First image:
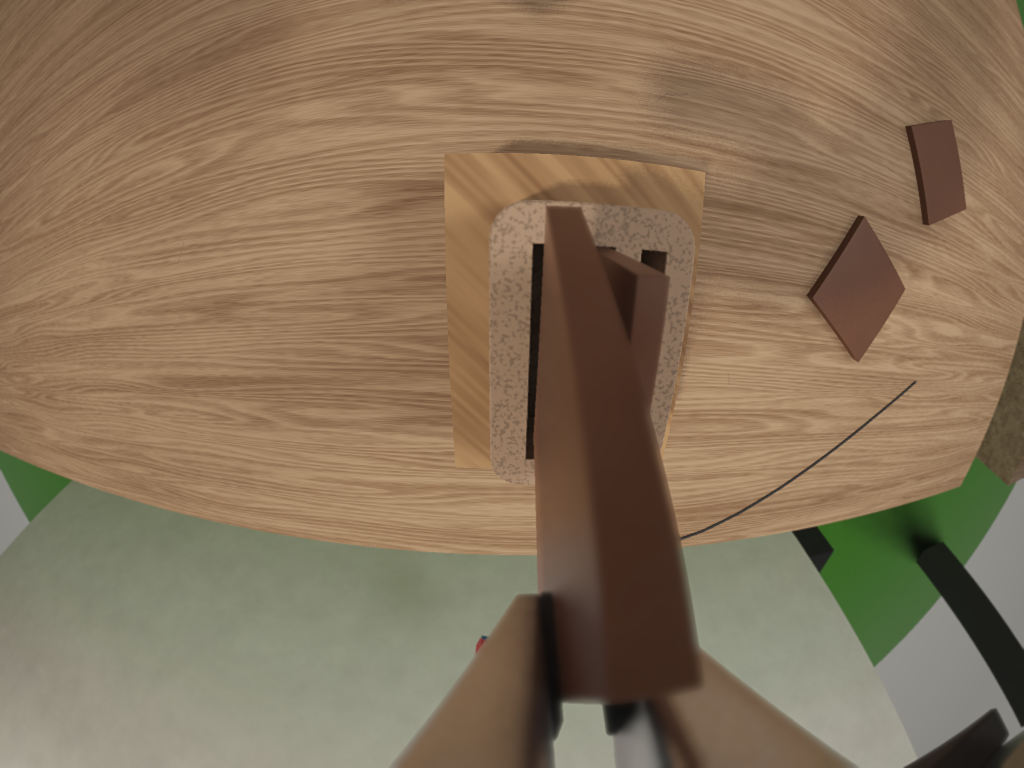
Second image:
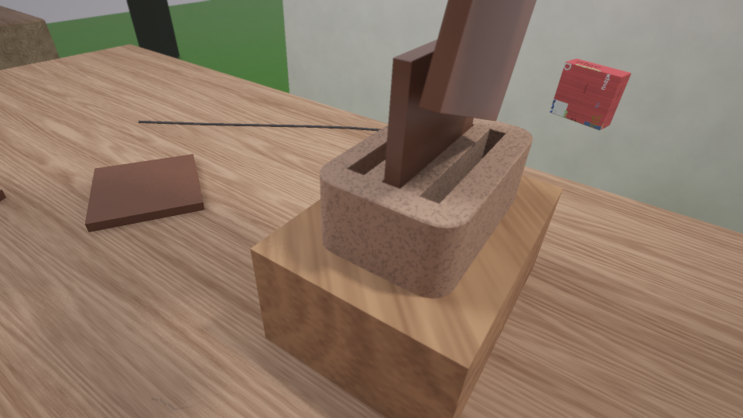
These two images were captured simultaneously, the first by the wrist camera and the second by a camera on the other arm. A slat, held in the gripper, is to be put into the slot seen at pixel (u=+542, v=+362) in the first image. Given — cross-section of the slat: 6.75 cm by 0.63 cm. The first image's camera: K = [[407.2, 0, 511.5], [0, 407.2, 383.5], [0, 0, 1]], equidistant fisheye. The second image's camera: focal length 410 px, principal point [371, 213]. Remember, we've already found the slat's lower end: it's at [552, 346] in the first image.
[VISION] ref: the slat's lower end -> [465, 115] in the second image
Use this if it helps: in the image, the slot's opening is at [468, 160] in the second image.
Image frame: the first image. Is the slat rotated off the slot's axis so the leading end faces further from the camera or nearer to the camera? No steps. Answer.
nearer
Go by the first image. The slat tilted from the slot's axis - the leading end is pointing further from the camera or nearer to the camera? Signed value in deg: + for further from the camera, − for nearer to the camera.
-20
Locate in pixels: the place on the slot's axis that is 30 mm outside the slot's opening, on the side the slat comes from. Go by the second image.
[484, 84]
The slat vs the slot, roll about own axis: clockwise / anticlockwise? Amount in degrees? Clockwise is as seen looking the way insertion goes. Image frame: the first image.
1 degree anticlockwise
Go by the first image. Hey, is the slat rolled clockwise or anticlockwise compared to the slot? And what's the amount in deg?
1 degree anticlockwise
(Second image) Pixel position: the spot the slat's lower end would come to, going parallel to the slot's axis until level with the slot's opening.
[454, 173]
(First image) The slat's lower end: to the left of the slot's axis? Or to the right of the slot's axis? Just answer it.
right
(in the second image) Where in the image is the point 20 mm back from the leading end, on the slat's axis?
[484, 54]
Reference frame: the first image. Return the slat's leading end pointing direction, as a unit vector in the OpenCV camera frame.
[0.01, -0.72, 0.70]
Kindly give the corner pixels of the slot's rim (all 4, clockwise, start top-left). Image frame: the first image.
[532, 243], [560, 244], [548, 459], [525, 459]
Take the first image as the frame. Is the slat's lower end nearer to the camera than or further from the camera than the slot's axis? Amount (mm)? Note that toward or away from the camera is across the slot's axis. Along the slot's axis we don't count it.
12.6 mm nearer
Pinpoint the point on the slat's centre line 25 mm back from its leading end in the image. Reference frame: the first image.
[561, 434]
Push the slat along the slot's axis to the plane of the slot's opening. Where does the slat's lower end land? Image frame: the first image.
[545, 319]
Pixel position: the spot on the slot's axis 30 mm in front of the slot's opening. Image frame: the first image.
[551, 412]
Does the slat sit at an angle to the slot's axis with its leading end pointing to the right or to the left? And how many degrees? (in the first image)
5 degrees right
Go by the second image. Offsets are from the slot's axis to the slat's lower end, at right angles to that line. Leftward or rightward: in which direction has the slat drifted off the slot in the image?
Leftward
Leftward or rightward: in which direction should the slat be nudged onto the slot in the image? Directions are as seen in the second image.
Rightward
